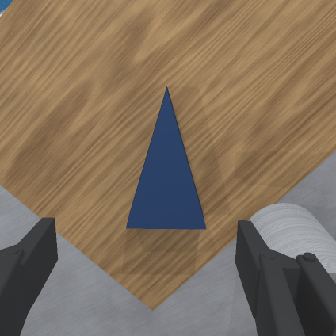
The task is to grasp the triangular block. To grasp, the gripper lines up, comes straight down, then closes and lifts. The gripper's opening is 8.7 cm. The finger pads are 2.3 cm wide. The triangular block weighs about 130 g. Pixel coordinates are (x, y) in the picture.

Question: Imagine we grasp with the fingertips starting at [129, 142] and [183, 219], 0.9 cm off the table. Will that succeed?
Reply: No
